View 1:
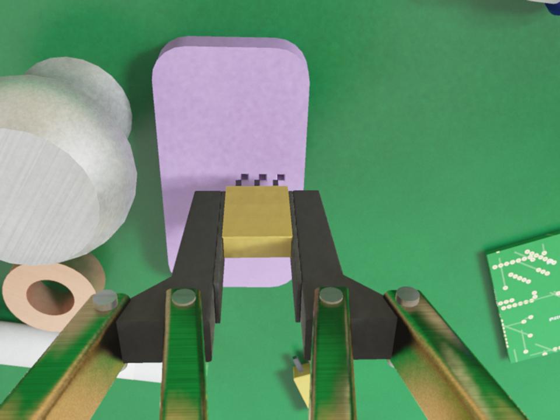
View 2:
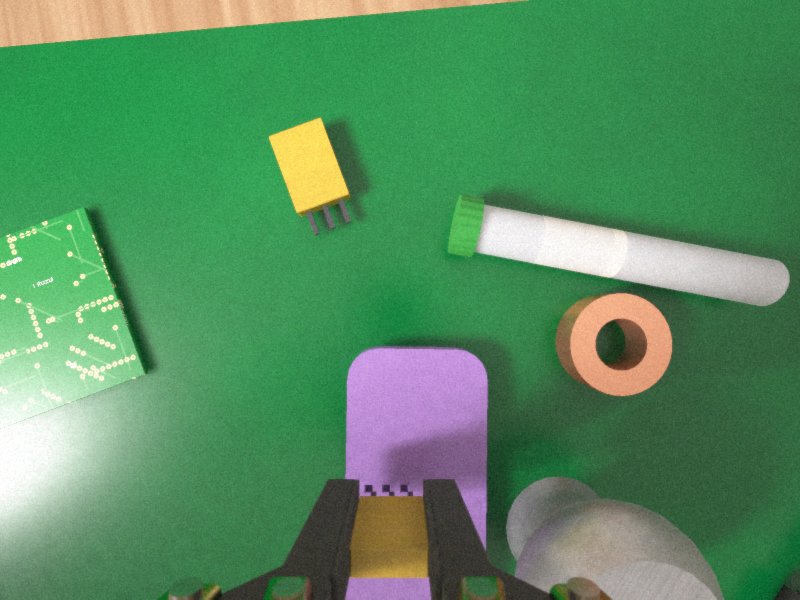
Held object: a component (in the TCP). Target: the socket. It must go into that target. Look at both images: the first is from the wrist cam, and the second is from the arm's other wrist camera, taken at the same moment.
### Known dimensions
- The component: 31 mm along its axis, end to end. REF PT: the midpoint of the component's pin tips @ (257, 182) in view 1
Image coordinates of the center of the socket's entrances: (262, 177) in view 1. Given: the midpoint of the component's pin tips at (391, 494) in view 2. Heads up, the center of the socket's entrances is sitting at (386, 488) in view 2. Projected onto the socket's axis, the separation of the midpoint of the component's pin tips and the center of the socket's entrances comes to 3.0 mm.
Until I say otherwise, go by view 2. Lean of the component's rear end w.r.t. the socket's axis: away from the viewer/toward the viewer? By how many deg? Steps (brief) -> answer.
If it were straight, the component would be seen about 23° from end-on
It's seen about 24° from end-on
Its rear end leans 24 - 23 = 1° away from the viewer, so its leading end points toward the viewer
=> Away, 1°
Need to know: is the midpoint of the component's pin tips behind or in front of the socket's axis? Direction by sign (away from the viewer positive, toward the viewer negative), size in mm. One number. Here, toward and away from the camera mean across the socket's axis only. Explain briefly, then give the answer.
View 2: leading end at (391, 494), socket at (386, 488)
View 1: leading end at (257, 182), socket at (262, 177)
Let g be the gap along the axis, d the offset away from view 2's camera, and s the offset to the right in view 2
s ≈ 1.5 mm
In view 2 it looks 1.3 mm out along the axis: 0.38 g + 0.92 d - 0.01 s = 1.3
In view 1 it looks 1.2 mm out along the axis: 0.5 g - 0.87 d - 0.03 s = 1.2
Solving: g = 2.9 mm, d = 0.2 mm
=> 0.2
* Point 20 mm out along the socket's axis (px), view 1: (262, 217)
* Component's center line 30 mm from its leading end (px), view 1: (257, 244)
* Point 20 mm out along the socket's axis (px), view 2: (384, 524)
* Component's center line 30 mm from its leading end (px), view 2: (389, 559)
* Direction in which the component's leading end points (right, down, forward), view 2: [0.00, 0.00, 1.00]
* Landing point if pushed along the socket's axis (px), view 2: (392, 489)
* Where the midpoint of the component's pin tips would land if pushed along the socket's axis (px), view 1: (257, 176)
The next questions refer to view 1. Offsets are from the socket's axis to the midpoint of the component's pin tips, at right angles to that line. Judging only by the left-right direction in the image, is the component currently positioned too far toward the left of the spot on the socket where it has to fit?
Yes
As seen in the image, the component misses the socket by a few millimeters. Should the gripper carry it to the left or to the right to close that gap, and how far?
To the right, 1.5 mm
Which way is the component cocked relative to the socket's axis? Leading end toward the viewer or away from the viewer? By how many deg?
Away, 1°
